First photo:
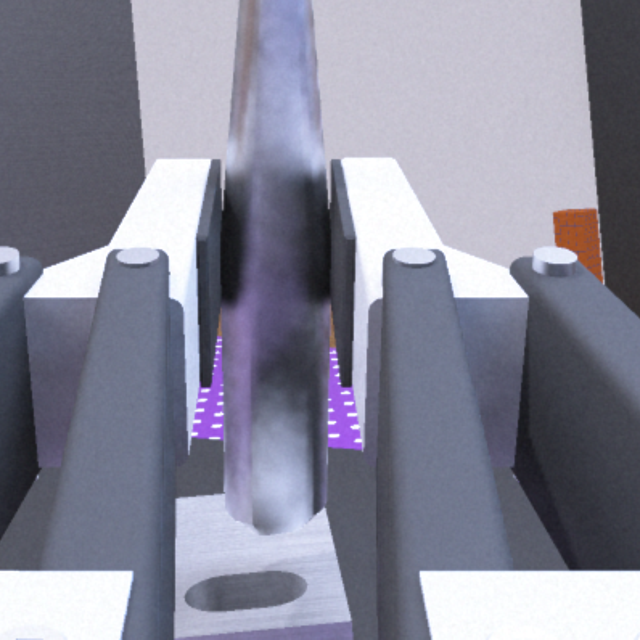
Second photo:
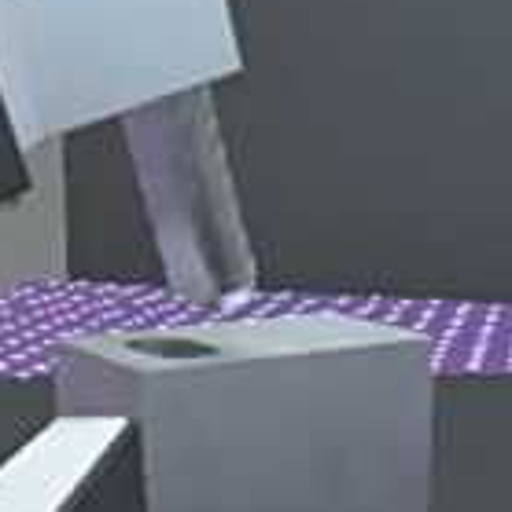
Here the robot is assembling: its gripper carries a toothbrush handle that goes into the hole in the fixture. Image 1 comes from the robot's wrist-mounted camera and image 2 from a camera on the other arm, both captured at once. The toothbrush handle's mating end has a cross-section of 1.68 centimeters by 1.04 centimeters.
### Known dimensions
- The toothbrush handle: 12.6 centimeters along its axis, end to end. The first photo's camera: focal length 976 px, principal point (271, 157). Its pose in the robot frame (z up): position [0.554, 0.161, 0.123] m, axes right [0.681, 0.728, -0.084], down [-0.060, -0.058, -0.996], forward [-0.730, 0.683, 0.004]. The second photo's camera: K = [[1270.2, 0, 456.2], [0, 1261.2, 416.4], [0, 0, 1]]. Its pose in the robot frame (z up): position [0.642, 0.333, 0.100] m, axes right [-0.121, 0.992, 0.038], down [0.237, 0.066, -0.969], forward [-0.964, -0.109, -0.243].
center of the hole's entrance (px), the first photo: (246, 590)
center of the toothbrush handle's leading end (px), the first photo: (275, 521)
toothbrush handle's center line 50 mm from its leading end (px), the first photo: (275, 239)
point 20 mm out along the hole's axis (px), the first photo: (235, 464)
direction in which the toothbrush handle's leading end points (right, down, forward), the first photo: [0.00, 0.95, 0.31]
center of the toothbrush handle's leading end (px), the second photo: (219, 302)
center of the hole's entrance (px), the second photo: (171, 347)
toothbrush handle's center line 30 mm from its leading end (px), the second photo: (172, 132)
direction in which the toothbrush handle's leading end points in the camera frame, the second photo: [0.16, 0.86, 0.49]
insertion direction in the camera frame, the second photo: [-0.04, 0.97, 0.24]
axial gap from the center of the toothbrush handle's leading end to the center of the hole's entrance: 8.2 mm
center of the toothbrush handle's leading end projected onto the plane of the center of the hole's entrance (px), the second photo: (219, 349)
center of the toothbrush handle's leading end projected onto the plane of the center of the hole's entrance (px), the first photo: (280, 571)
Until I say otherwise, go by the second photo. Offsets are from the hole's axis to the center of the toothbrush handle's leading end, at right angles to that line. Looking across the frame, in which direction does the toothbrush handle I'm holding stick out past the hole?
To the right.
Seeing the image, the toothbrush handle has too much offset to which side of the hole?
The right
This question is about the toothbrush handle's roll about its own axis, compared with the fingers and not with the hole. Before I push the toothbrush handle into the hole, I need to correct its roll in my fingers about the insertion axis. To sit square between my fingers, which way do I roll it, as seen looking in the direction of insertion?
Clockwise
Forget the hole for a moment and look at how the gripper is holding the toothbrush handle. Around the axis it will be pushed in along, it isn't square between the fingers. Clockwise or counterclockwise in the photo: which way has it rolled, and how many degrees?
counterclockwise, 12 degrees
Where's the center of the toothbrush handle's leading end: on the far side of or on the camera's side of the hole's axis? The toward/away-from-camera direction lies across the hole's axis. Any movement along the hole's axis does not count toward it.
camera's side
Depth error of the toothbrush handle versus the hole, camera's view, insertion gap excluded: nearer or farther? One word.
nearer
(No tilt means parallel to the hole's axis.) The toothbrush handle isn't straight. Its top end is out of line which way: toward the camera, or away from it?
toward
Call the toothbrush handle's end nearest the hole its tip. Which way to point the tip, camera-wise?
Toward the camera.
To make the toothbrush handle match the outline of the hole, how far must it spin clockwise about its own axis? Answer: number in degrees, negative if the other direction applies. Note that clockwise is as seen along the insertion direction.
10
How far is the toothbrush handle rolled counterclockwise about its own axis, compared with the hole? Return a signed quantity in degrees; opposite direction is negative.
10
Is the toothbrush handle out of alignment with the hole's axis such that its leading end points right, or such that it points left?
right
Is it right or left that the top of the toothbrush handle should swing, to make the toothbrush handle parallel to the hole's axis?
right
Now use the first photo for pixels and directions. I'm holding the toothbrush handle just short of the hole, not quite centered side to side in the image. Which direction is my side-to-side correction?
Leftward.
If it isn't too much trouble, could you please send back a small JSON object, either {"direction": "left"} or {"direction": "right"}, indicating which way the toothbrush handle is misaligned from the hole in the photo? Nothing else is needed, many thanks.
{"direction": "right"}
